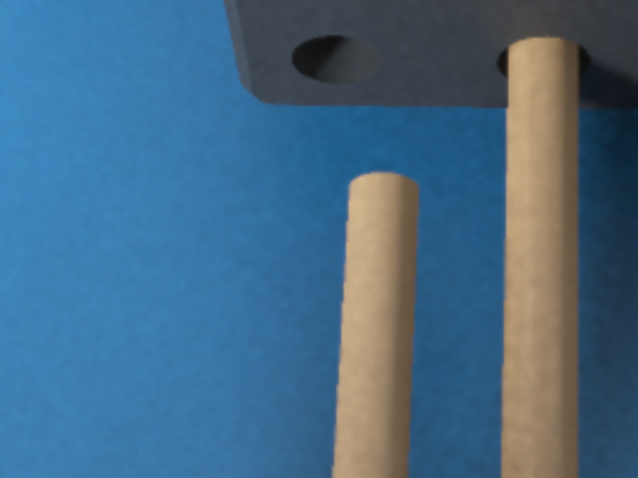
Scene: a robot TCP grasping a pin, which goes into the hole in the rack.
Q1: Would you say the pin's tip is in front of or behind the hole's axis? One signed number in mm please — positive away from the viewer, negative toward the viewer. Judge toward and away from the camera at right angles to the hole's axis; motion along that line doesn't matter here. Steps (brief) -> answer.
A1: Tip at (384, 188), hole at (336, 60)
Gap along the axis ≈ 12.5 mm
Pushed straight in, it lands at (390, 65)
Its miss has a component of 2.7 px away from the viewer
Scale that way ≈ 5.89 px/mm
Offset = 2.7 / 5.89 = 0.5 mm
Final answer: 0.5
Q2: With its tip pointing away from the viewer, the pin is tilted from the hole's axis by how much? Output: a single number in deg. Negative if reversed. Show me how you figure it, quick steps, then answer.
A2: If it were straight, the pin would be seen about 63° from end-on
It's seen about 63° from end-on
Its rear end leans 63 - 63 = 0°
Final answer: 0
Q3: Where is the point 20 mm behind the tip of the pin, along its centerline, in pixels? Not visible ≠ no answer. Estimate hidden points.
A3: (374, 403)
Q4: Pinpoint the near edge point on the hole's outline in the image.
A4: (337, 35)
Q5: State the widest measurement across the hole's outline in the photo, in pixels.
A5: 91 px
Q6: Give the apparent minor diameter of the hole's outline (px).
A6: 48 px
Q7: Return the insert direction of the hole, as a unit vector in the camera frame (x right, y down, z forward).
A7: [0.08, -0.93, 0.36]
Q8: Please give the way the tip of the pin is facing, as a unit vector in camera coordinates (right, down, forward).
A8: [0.08, -0.93, 0.36]
